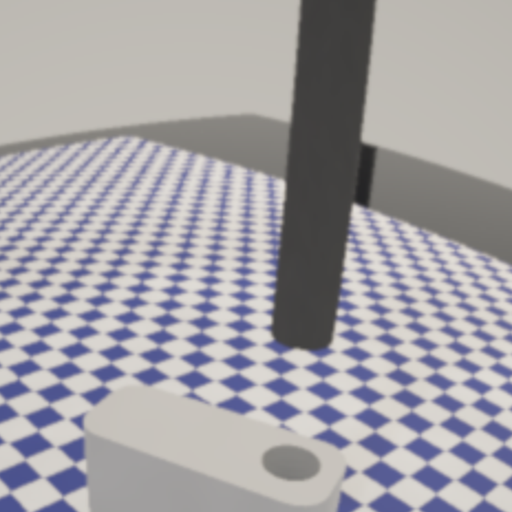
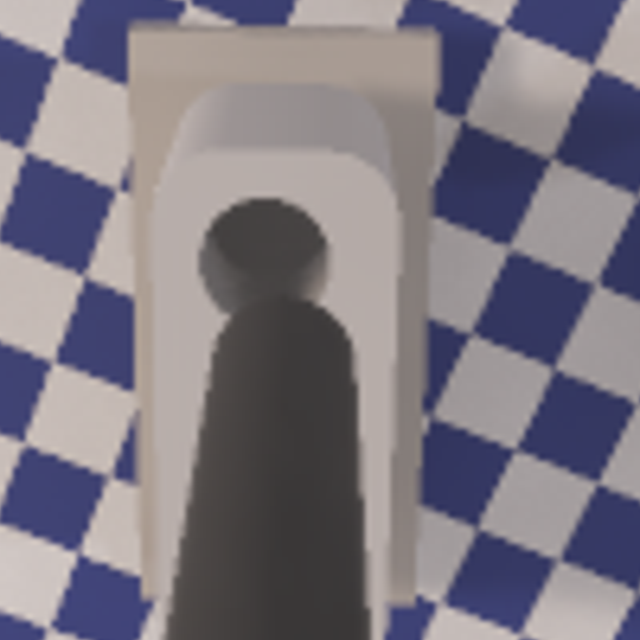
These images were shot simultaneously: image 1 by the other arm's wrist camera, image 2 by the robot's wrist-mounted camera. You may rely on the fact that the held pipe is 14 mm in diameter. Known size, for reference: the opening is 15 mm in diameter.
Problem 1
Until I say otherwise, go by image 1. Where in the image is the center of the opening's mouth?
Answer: (291, 462)
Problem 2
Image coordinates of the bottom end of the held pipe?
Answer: (301, 335)
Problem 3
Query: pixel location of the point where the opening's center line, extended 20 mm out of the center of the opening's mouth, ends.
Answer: (301, 393)
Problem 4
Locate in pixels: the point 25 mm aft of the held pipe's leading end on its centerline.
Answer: (315, 227)
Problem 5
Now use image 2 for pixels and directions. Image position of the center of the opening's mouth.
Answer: (264, 263)
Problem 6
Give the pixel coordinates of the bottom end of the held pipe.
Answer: (283, 366)
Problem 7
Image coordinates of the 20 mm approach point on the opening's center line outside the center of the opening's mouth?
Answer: (259, 311)
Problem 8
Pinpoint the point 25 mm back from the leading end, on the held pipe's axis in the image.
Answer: (278, 454)
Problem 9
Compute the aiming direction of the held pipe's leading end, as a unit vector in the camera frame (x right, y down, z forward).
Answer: [0.00, -0.43, 0.90]
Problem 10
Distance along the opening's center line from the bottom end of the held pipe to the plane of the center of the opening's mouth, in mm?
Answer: 36.0 mm
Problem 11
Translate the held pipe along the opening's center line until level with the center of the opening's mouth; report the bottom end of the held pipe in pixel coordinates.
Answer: (289, 271)
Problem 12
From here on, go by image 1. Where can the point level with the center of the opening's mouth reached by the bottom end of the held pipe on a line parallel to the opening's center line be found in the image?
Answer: (283, 467)
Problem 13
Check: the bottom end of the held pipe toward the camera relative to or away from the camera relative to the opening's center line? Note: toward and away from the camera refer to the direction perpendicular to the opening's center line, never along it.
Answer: Toward
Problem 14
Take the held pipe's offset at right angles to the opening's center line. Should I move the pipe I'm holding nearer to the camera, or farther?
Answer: I should move it farther.
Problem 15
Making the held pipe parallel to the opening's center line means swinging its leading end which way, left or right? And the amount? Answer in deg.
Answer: 0.0°
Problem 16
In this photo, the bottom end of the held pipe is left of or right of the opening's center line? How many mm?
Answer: Left, 1.7 mm
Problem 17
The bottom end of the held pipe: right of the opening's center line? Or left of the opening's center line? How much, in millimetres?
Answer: Left, 1.7 mm
